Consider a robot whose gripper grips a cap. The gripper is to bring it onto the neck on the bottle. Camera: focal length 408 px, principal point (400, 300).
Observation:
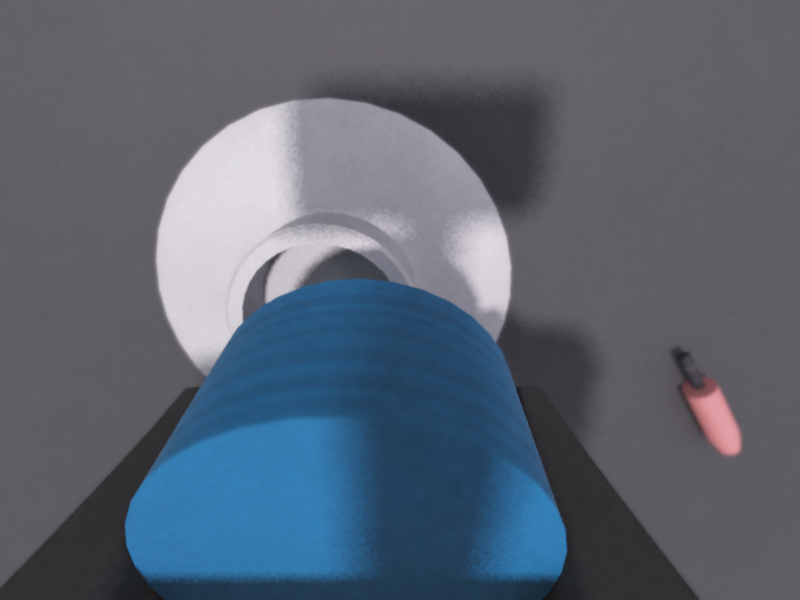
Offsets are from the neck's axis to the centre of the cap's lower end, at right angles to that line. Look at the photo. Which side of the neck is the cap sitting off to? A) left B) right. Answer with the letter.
B
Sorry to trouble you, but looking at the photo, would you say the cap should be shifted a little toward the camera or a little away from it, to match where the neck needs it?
toward
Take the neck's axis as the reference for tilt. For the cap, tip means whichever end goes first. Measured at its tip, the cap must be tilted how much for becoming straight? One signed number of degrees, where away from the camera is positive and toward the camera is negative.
+9°
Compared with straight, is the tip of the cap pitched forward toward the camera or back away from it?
The tip is pitched forward toward the camera.
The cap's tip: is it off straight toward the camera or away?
Toward, by 9°.
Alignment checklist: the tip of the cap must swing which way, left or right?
right
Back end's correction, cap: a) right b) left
b
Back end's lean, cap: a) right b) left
a
